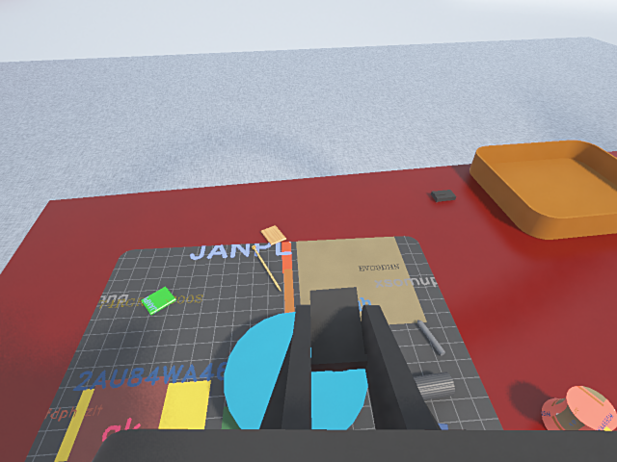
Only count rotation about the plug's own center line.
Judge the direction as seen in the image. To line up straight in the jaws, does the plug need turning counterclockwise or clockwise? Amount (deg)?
7 deg clockwise
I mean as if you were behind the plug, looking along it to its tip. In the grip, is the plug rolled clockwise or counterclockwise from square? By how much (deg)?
7 deg counterclockwise
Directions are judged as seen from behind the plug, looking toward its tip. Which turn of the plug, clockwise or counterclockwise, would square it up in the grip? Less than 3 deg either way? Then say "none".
clockwise
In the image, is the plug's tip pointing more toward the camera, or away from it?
away
